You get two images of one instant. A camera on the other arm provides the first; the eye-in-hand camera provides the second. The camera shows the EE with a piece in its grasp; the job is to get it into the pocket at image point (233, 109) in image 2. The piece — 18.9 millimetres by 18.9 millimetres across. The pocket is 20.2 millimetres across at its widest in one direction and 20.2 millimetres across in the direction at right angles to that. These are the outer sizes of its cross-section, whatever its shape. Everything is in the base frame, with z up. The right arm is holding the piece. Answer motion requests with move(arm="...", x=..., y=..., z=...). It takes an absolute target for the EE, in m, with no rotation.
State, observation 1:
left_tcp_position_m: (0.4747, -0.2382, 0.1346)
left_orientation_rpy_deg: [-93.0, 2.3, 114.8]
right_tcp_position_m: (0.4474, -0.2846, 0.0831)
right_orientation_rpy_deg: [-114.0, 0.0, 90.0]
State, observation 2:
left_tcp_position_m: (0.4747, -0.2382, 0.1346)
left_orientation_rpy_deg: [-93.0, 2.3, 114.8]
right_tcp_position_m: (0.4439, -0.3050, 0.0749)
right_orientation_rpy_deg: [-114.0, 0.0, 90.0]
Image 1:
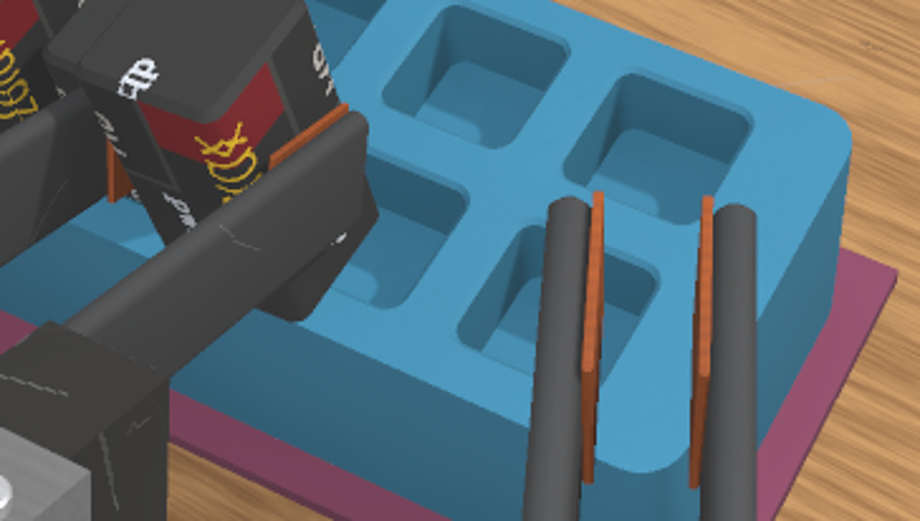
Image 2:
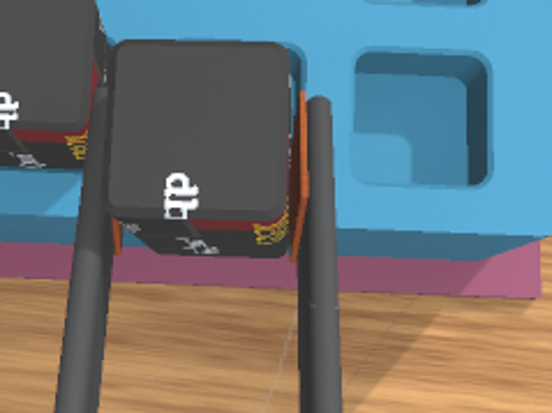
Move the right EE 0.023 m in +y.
move(arm="right", x=0.4439, y=-0.2820, z=0.0749)
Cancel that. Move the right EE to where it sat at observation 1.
move(arm="right", x=0.4474, y=-0.2846, z=0.0831)
